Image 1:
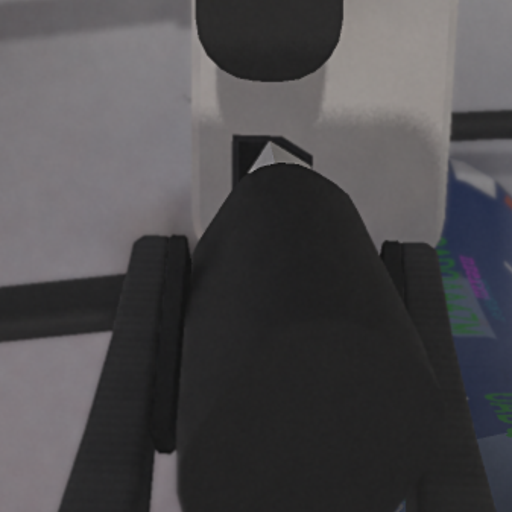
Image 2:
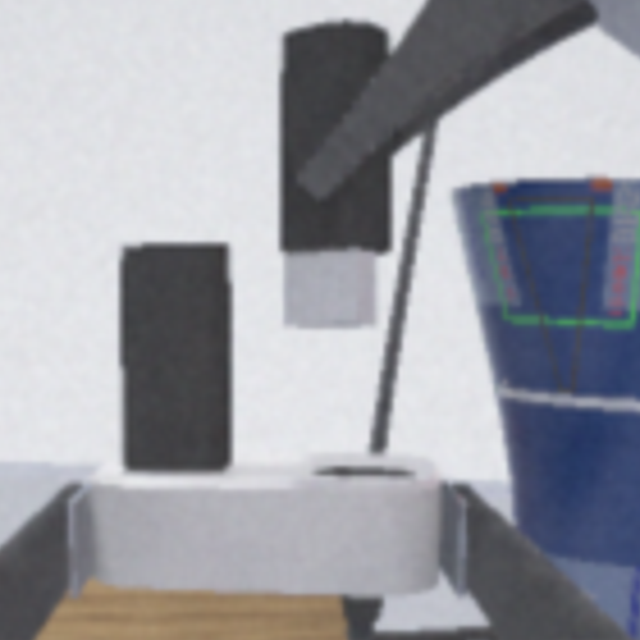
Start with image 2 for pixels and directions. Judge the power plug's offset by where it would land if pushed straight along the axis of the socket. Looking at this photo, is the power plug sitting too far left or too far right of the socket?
It's sitting too far left.

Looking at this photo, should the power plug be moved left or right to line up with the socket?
It should be moved right.

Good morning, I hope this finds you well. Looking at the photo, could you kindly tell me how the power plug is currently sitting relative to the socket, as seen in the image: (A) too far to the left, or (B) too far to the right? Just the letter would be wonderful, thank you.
A

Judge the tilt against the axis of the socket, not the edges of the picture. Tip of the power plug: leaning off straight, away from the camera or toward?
Toward

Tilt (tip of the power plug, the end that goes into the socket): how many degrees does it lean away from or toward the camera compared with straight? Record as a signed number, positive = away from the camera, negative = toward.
-4.6°
